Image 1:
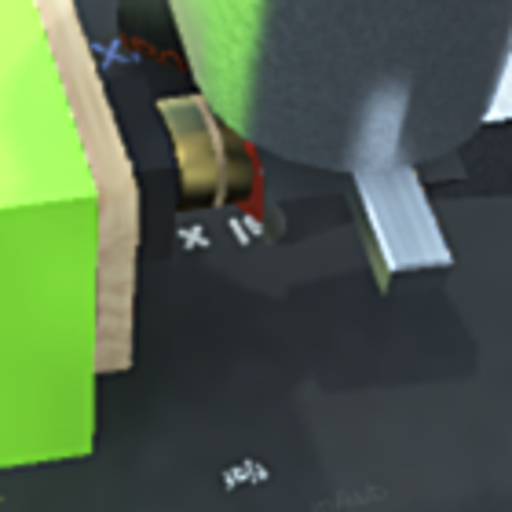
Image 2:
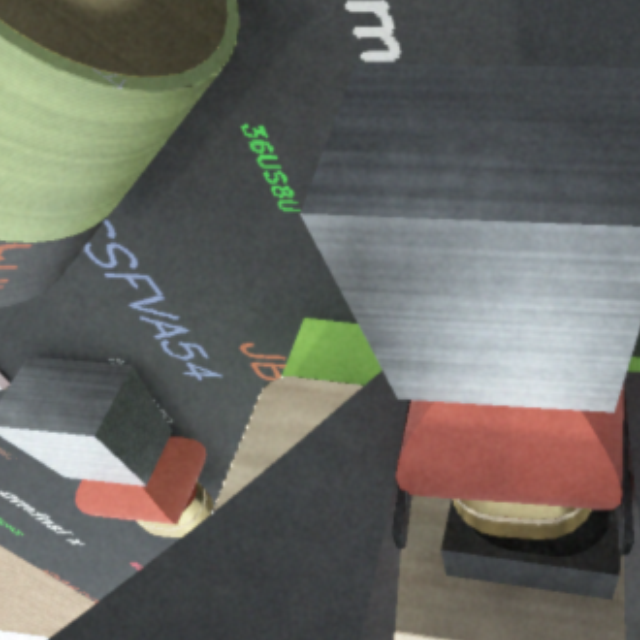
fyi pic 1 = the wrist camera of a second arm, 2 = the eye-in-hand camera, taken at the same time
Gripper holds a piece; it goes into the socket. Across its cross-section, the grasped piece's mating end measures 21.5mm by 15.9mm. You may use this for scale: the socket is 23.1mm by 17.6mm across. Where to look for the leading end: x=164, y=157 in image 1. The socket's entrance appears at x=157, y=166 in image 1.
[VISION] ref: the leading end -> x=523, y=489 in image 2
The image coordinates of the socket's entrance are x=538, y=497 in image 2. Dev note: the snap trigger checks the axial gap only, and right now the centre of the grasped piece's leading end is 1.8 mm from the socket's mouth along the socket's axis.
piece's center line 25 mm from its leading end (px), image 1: x=298, y=137
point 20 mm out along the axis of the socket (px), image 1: x=267, y=152
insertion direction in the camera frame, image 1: [-0.98, 0.15, -0.12]
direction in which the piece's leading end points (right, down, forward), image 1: [-0.97, 0.18, -0.15]
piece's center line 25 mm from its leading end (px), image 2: x=516, y=400
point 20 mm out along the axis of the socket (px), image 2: x=541, y=432
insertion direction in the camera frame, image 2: [0.00, 0.59, 0.81]
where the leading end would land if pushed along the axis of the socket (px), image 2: x=523, y=494
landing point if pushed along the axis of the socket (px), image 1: x=154, y=159

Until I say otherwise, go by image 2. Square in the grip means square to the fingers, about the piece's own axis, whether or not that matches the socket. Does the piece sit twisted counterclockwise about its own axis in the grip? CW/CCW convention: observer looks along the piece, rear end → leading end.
no

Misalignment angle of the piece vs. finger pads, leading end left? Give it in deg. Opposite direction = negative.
-3.3

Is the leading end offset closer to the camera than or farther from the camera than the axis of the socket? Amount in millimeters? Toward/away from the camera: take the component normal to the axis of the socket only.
0.4 mm farther

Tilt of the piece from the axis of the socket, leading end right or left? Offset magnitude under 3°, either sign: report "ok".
ok

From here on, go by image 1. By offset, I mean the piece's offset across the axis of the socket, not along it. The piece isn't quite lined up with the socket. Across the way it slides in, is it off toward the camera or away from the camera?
away

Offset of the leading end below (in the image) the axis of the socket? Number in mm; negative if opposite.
-1.3

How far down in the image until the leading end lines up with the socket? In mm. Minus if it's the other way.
1.3
